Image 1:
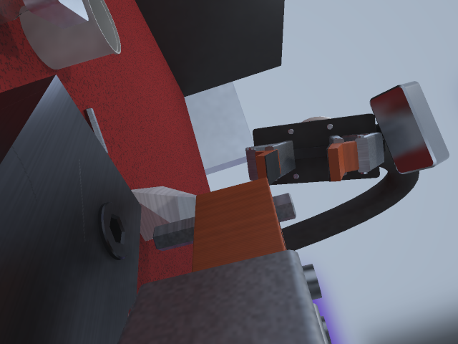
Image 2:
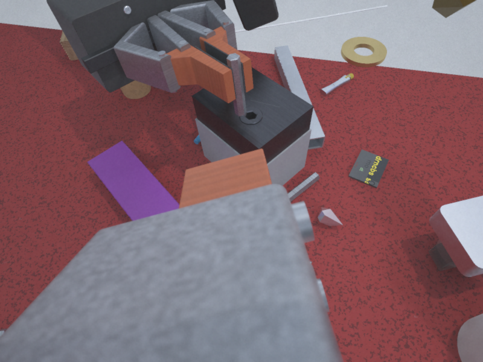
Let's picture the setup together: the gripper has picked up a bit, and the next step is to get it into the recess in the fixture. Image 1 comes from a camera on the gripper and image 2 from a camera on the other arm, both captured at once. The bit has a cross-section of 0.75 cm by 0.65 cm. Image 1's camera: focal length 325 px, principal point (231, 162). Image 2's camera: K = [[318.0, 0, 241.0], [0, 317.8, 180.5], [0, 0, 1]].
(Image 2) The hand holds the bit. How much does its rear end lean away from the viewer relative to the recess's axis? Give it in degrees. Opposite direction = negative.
5

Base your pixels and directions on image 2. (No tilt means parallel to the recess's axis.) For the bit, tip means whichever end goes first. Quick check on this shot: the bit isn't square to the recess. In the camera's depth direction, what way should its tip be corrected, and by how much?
Away from the camera, 5°

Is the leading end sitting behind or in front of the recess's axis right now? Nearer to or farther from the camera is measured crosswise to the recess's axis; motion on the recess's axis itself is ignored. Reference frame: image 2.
In front

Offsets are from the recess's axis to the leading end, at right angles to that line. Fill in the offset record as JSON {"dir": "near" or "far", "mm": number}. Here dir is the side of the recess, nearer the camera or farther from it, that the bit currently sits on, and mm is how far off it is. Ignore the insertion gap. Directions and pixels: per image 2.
{"dir": "near", "mm": 5.5}

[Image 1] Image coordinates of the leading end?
(157, 239)

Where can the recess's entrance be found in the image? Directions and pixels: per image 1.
(117, 229)

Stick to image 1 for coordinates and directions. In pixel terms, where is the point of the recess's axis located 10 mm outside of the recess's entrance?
(152, 218)

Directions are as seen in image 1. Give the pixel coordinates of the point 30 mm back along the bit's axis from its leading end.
(258, 214)

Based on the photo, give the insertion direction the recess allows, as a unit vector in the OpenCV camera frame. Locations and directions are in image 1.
[-0.95, 0.30, 0.02]

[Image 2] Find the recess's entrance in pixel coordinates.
(250, 114)

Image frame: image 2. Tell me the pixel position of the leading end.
(240, 113)

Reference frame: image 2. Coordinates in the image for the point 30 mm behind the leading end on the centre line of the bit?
(235, 72)

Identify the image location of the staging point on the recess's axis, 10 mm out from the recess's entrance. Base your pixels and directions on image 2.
(250, 103)

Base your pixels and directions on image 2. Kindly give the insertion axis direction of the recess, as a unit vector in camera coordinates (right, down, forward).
[0.05, 0.54, 0.84]

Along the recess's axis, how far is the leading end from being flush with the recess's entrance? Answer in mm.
7.8 mm

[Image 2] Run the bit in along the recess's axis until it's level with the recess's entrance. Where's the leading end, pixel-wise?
(241, 121)

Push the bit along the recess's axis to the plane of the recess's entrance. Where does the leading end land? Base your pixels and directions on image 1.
(131, 247)
